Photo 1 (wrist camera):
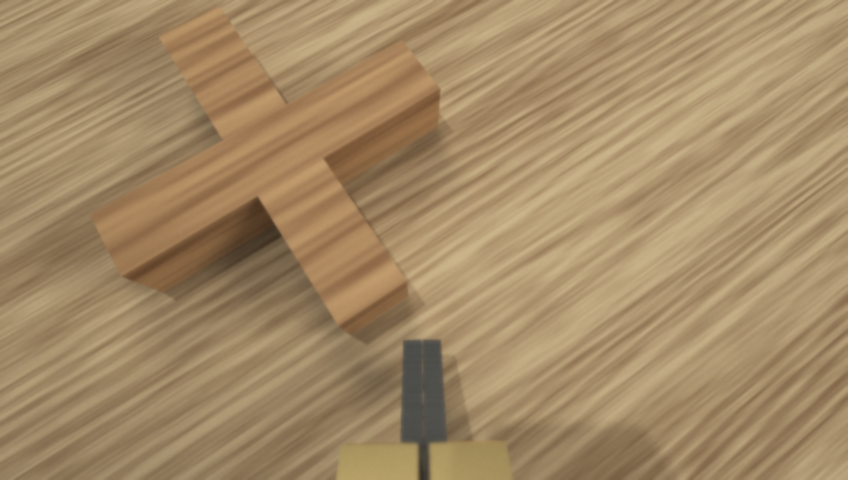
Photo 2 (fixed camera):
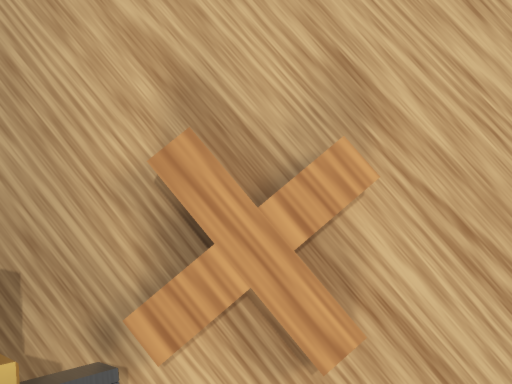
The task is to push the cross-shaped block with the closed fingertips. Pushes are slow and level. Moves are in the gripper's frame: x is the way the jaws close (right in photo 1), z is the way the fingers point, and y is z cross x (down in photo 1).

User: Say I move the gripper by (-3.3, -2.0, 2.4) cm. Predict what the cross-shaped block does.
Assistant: It slides, and turns clockwise by about 10° (seen from above).

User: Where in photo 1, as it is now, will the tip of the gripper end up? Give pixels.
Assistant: (305, 251)

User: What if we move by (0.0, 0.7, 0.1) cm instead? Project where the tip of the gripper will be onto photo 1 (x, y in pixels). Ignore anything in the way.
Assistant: (422, 378)

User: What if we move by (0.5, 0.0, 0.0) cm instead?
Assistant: (442, 363)

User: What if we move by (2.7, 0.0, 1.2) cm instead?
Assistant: (514, 329)

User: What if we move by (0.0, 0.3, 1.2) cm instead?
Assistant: (422, 339)

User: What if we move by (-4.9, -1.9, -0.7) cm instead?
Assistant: (209, 332)
